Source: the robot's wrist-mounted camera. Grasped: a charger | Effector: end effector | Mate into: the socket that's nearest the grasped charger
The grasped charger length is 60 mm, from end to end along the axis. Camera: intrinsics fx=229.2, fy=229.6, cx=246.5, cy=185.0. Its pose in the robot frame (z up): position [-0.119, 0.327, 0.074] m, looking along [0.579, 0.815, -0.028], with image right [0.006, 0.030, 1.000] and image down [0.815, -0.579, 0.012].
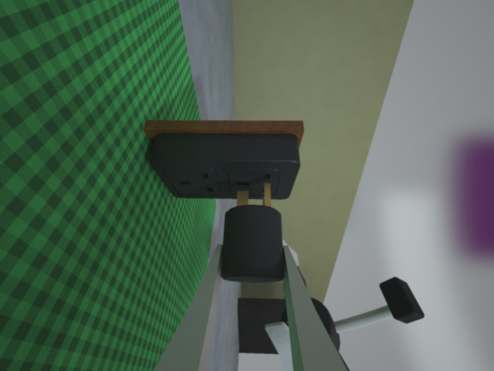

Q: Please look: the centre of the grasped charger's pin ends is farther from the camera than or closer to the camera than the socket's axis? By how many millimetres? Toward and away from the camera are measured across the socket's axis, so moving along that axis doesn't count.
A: 0.3 mm farther
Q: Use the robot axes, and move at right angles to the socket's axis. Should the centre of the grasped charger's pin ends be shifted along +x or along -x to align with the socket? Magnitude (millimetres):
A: 0.3 mm -x
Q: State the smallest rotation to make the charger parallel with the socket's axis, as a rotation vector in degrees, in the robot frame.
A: [0, 0, 0]
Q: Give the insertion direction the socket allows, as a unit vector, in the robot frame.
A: [-0.46, 0.89, 0.00]
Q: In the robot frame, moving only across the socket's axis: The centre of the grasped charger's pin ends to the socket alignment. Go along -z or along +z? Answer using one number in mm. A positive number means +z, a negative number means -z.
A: -0.1
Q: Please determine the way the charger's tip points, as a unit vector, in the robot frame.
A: [-0.46, 0.89, 0.00]
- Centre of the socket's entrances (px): [253, 183]
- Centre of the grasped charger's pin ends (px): [253, 191]
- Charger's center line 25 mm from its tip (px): [252, 224]
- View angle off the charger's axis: 64°
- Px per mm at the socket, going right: 1.3
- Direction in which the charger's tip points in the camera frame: [0.02, -0.89, 0.46]
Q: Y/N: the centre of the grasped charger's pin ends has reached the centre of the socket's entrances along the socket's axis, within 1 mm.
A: No
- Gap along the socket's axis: 6.2 mm
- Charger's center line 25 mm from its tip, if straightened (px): [252, 224]
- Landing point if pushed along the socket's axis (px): [253, 184]
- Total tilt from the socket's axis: 0°
